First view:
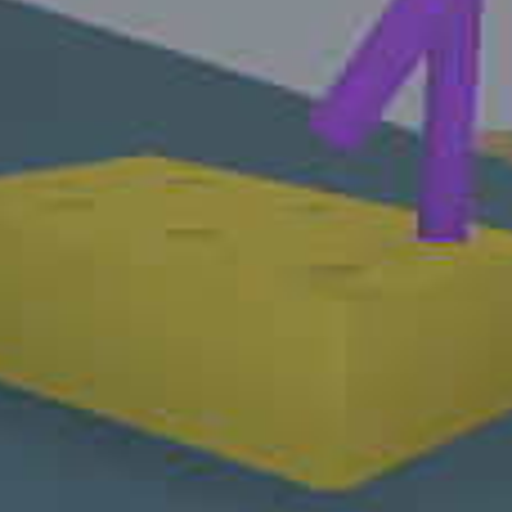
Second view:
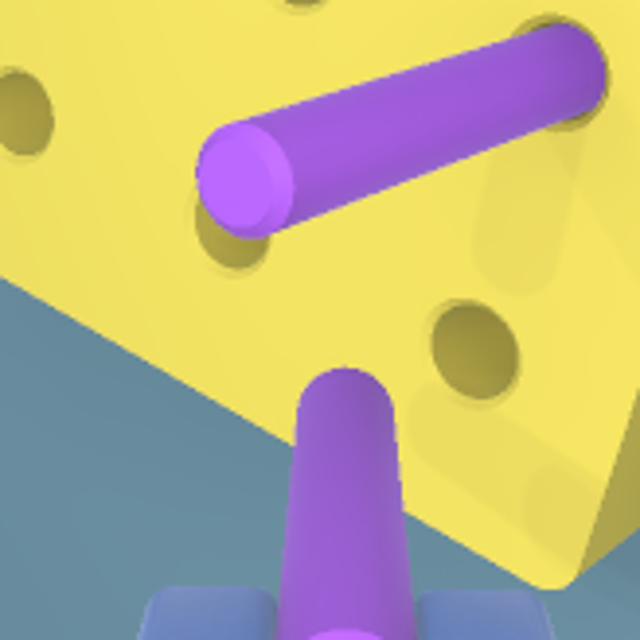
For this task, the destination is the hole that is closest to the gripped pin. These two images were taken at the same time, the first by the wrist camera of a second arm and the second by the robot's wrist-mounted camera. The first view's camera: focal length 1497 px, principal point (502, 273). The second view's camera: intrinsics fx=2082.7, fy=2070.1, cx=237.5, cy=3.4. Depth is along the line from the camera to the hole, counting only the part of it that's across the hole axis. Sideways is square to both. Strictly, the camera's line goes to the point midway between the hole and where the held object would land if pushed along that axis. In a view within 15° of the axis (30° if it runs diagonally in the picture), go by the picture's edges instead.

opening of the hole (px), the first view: (333, 265)
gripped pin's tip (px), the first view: (327, 139)
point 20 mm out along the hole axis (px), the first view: (339, 135)
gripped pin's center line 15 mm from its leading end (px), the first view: (385, 59)
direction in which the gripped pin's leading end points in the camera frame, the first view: [-0.60, 0.77, 0.23]
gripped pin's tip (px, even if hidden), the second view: (345, 412)
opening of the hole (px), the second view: (469, 354)
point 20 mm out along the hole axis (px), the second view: (358, 415)
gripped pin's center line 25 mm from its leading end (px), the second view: (345, 490)
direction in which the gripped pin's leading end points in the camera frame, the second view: [0.05, -0.04, 1.00]
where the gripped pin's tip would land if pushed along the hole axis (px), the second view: (452, 354)
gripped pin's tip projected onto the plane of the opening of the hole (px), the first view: (321, 264)

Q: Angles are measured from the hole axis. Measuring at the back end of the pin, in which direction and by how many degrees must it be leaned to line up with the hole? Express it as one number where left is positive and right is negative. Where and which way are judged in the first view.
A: +32°

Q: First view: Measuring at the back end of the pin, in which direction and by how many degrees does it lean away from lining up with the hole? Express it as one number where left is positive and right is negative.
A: -32°

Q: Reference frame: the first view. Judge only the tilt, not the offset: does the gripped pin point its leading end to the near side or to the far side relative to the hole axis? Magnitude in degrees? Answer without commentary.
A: 6° to the far side
